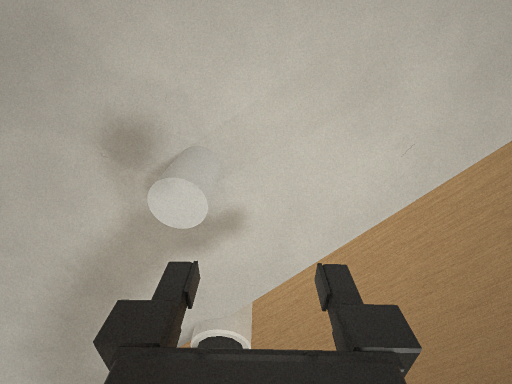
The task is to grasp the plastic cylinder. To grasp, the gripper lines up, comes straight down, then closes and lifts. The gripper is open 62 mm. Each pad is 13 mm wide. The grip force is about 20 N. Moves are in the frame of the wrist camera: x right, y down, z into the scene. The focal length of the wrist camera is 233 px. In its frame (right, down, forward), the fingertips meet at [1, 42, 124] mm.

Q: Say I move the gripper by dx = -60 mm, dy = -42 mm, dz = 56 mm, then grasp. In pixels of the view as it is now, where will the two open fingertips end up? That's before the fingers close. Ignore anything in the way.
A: [138, 190] and [219, 191]

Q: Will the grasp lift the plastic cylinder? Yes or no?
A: Yes
